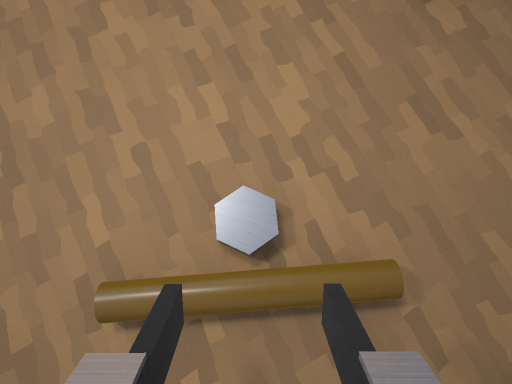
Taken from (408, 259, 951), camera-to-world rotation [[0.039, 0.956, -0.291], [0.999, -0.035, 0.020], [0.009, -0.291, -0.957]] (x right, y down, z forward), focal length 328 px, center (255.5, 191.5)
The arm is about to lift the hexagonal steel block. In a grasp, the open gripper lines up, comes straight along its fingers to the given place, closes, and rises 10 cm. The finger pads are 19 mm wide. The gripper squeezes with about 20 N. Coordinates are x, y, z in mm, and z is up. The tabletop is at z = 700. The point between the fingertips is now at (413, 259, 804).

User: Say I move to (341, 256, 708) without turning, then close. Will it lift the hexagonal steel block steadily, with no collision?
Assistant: Yes.

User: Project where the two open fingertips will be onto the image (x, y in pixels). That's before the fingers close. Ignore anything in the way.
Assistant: (207, 199) and (284, 199)

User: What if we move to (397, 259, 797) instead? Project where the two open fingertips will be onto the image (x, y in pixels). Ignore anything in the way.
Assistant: (187, 266) and (315, 265)

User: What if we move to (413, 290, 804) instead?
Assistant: (255, 300) and (393, 299)

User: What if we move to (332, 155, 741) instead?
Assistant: (50, 179) and (138, 179)
